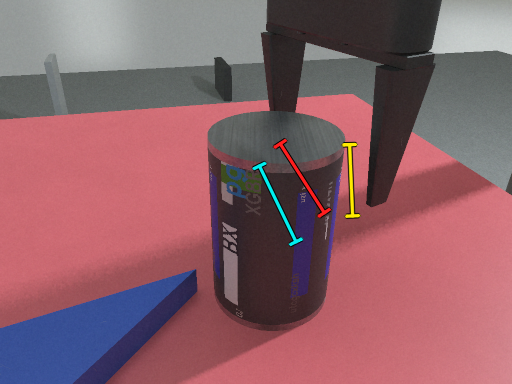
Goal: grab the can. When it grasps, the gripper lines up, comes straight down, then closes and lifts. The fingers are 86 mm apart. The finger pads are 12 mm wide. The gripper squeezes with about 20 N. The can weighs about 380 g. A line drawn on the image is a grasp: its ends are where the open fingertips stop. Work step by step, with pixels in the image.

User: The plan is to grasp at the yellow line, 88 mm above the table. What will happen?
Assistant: Open fingertips: [352, 215] and [349, 144]
Way in: clear.
The fingers overlap it by 20 mm from their tips.
They meet a corner or a slope.
That's too steep for friction to hold.
Answer: It slips out as the fingers close.
